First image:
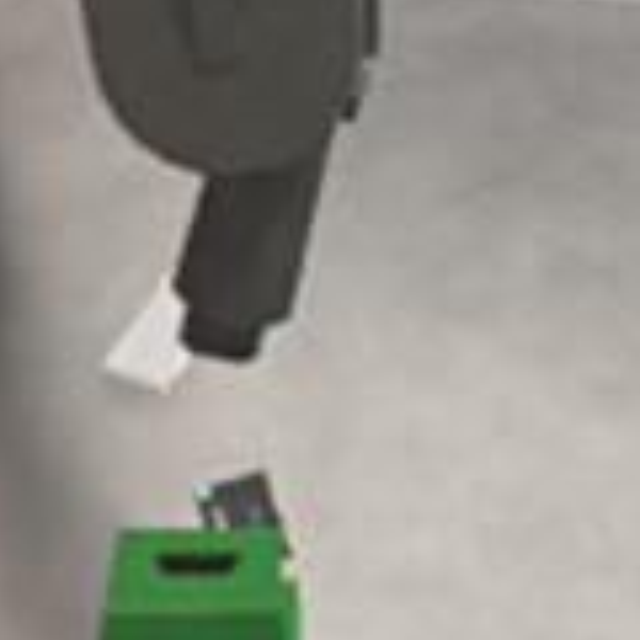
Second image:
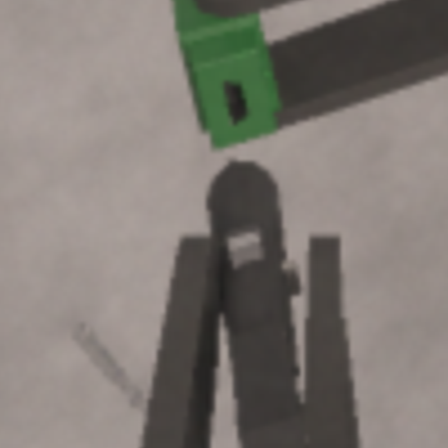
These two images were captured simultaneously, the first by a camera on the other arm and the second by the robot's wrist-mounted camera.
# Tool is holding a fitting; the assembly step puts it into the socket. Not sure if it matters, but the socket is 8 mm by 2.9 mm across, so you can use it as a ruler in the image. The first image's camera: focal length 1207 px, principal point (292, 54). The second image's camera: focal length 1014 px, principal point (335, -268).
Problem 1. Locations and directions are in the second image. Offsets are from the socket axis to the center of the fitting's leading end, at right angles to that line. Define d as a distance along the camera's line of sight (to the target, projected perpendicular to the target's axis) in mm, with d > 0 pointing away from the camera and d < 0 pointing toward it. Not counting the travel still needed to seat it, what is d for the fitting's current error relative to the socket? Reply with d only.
-2

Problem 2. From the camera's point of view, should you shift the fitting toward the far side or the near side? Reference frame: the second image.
The far side

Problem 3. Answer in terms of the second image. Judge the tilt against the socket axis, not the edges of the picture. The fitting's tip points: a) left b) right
b

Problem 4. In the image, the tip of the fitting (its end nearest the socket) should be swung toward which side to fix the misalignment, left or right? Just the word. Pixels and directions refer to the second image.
left

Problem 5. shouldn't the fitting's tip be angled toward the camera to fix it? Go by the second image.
yes

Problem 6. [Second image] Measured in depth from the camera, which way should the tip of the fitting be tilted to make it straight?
Toward the camera

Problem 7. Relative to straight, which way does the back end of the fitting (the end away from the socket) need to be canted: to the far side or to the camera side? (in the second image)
Far side

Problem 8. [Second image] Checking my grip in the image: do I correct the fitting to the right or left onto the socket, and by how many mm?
Right, 2 mm
